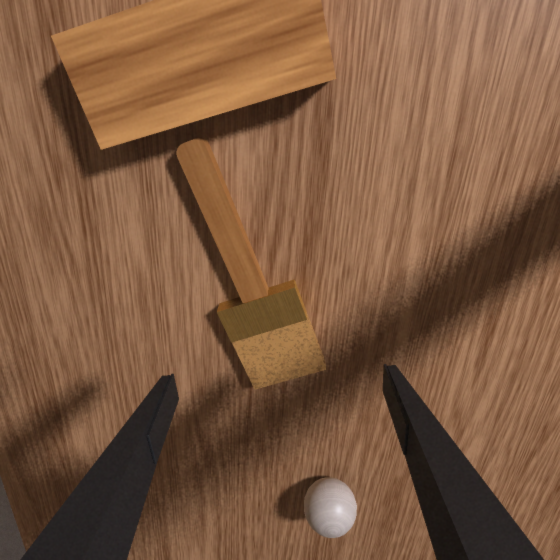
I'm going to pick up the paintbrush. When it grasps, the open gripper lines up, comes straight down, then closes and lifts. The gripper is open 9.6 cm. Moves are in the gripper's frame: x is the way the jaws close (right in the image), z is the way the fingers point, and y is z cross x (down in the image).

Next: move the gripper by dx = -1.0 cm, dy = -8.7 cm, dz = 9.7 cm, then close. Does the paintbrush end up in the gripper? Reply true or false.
true
